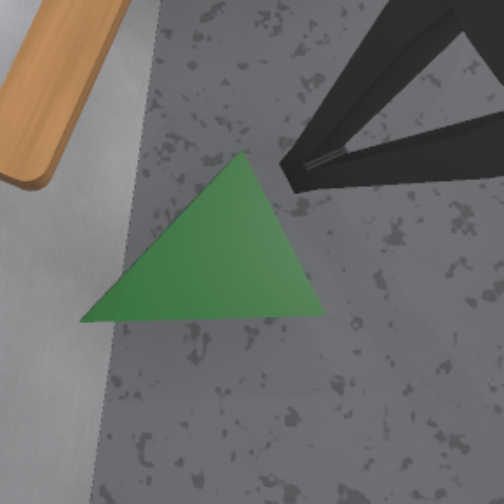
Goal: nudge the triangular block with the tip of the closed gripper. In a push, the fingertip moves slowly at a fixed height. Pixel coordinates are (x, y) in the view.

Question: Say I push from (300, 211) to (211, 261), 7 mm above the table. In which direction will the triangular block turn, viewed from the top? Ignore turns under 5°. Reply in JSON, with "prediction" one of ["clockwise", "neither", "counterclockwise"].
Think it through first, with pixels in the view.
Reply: In the view, it goes mostly left.
The center of mass is at (207, 262). Projected to the push's height, it's at (203, 264).
The push's line passes through the center of mass.
Pushing left, through the center of mass, slides it with almost no turn.
Answer: {"prediction": "neither"}
